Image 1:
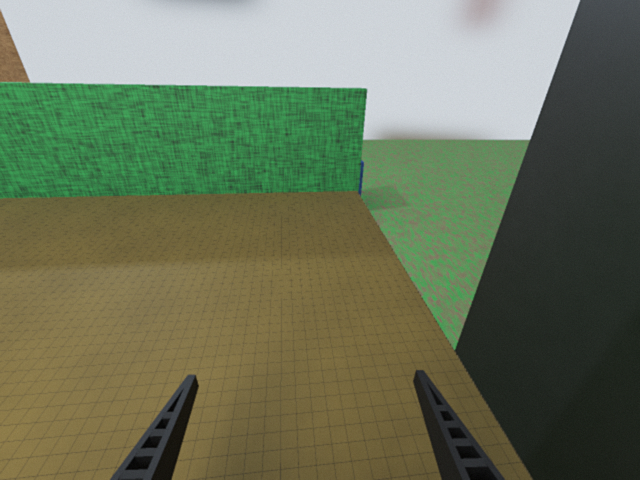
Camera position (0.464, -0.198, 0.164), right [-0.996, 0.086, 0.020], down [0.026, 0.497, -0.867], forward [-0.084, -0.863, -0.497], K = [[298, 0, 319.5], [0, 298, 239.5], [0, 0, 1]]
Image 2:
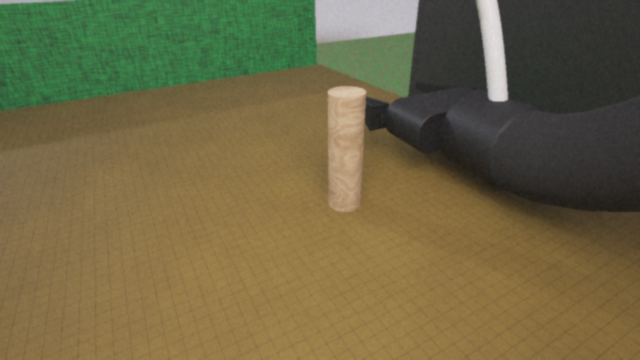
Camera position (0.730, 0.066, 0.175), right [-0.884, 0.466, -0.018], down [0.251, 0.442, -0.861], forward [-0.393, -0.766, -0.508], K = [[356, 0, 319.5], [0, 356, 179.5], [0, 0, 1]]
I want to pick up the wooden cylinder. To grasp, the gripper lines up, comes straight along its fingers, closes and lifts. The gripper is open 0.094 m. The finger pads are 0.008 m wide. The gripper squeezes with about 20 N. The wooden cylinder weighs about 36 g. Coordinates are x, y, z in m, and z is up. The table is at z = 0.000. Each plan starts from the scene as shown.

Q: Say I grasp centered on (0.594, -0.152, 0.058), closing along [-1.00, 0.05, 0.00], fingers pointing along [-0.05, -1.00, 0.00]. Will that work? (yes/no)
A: yes

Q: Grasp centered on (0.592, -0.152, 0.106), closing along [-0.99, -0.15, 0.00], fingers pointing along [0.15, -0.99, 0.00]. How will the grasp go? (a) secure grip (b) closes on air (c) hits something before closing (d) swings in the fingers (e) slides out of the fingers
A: b

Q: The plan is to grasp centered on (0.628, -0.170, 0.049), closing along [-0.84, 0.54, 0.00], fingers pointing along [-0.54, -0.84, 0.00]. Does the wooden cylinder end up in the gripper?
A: No
